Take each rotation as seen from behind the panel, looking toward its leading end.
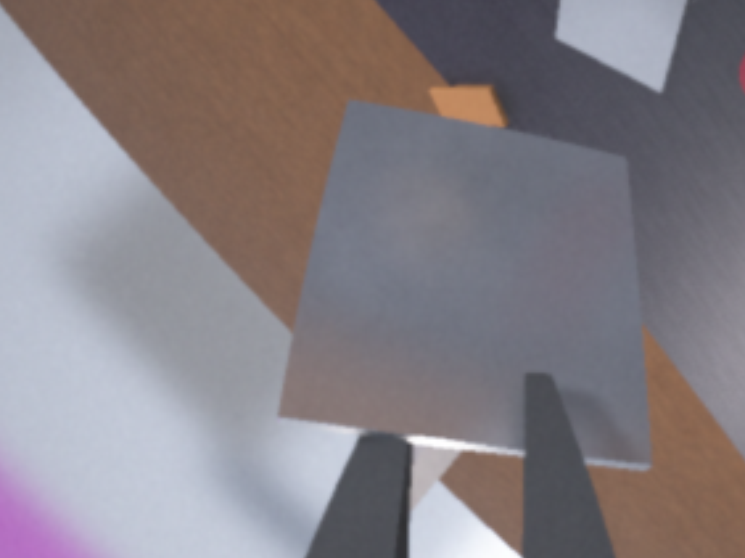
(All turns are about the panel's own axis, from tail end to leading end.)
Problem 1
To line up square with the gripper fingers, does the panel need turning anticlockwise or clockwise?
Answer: Anticlockwise
